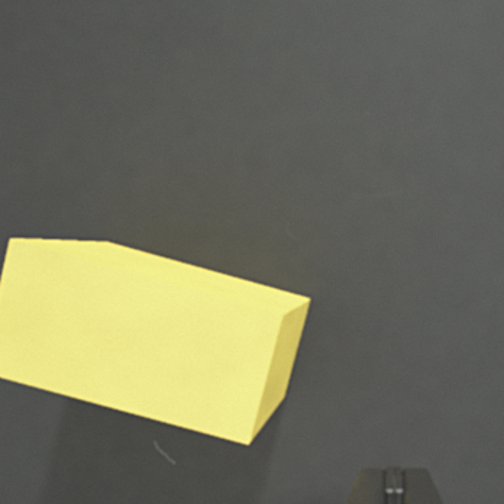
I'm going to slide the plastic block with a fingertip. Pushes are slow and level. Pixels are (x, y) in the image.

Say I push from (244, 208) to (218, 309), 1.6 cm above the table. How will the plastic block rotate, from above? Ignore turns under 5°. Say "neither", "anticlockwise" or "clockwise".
clockwise
